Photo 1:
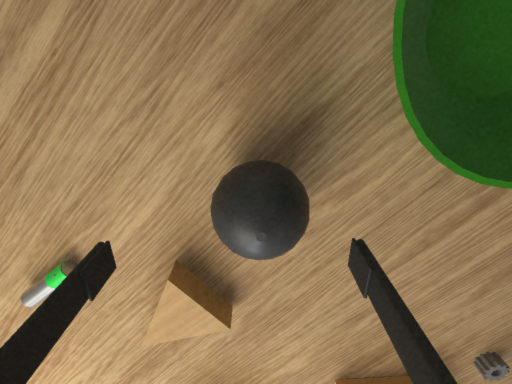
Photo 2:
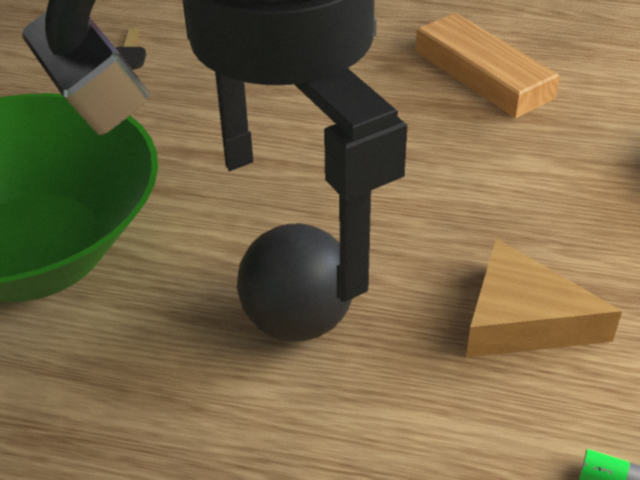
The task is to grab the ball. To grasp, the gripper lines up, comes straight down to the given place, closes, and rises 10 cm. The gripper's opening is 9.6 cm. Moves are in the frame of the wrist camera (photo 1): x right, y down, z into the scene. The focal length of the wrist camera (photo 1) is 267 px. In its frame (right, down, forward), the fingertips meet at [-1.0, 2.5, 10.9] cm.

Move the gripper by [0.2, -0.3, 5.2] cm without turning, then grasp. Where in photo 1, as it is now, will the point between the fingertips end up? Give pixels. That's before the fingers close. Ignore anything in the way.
[243, 228]

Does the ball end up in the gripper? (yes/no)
yes

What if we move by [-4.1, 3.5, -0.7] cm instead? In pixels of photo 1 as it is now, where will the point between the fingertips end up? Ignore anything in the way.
[120, 348]

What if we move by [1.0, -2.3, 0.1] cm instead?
[255, 195]

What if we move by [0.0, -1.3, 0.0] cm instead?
[231, 222]

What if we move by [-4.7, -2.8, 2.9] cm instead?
[144, 184]
